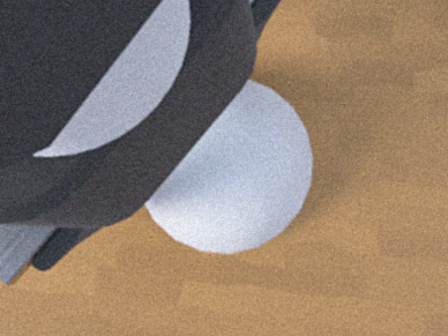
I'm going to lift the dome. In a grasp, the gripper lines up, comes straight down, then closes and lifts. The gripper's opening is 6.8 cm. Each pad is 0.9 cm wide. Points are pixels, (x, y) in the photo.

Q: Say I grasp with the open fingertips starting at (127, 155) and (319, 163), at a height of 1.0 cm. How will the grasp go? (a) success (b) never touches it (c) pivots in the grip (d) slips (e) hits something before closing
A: a
